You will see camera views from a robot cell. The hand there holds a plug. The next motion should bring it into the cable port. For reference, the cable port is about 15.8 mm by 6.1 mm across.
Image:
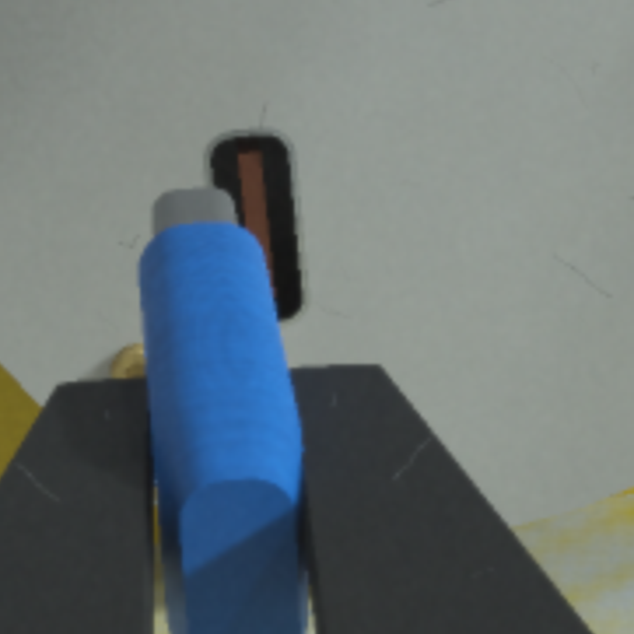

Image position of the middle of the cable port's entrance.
(257, 230)

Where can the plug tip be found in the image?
(197, 287)

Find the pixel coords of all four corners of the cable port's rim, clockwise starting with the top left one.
(207, 139), (286, 131), (305, 318), (228, 326)

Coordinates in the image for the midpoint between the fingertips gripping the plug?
(220, 409)

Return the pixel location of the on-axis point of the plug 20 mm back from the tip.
(218, 429)

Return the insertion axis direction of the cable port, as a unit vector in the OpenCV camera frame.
[-0.03, -0.38, 0.93]

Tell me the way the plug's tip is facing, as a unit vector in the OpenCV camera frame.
[-0.08, -0.42, 0.90]

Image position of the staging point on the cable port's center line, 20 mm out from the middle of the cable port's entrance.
(269, 337)

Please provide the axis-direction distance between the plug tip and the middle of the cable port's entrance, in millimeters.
18

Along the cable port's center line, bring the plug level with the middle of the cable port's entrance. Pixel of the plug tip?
(193, 197)

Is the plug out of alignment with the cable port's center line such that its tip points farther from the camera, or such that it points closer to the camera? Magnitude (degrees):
3° closer

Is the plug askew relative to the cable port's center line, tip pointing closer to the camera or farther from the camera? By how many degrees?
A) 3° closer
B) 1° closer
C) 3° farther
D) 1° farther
A

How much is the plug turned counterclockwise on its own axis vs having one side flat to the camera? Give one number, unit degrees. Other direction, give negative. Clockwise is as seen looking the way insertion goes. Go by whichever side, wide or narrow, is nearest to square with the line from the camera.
-4

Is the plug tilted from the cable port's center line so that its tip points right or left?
left

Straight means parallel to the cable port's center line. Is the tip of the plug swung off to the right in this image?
No.

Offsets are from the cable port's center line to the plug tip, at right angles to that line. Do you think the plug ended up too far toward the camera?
Yes

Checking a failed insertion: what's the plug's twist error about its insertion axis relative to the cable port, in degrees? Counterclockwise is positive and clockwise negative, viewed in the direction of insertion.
-3°

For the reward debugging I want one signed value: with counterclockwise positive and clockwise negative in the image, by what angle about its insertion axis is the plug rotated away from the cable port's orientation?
-3°

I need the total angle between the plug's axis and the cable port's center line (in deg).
4
